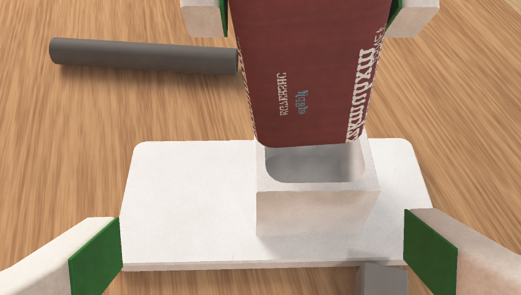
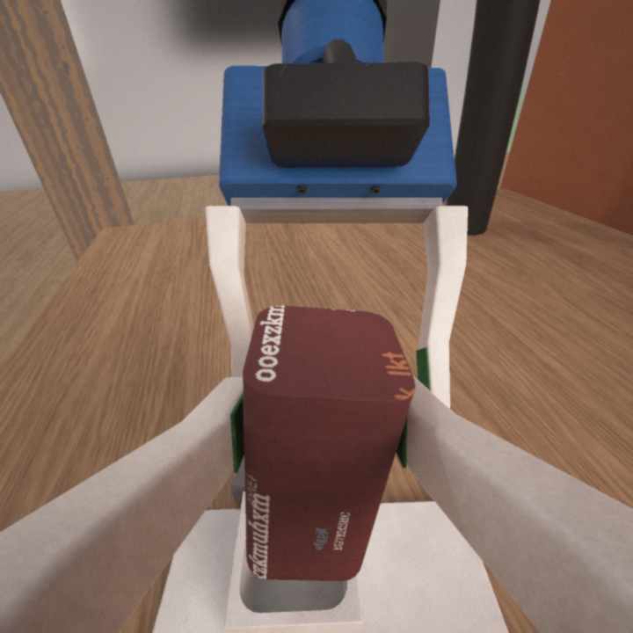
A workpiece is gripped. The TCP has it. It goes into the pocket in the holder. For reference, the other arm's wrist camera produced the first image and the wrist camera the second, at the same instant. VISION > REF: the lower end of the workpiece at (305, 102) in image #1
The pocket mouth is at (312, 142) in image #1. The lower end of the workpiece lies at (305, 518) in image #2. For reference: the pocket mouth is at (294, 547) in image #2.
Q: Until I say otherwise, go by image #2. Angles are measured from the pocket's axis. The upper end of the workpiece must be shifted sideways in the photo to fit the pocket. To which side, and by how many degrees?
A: Left, 7°
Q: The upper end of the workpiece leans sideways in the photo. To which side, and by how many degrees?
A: Right, 7°
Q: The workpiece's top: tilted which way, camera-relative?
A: Away from the camera.
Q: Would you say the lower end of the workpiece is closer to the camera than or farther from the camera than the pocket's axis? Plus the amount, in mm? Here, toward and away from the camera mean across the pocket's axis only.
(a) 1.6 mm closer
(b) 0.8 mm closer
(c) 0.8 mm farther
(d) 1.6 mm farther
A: b
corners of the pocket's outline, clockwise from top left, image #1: (262, 107), (351, 106), (369, 181), (266, 183)
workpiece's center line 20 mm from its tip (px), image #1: (305, 59)
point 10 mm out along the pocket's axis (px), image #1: (315, 125)
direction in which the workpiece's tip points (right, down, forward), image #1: [0.10, 0.54, 0.84]
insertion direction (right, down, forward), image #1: [-0.01, 0.61, 0.79]
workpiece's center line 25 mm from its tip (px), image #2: (311, 470)
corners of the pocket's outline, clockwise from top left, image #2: (250, 499), (340, 495), (350, 609), (236, 614)
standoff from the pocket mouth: 21.6 mm
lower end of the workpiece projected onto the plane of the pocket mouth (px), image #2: (307, 547)
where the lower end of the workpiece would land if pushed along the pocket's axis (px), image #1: (299, 141)
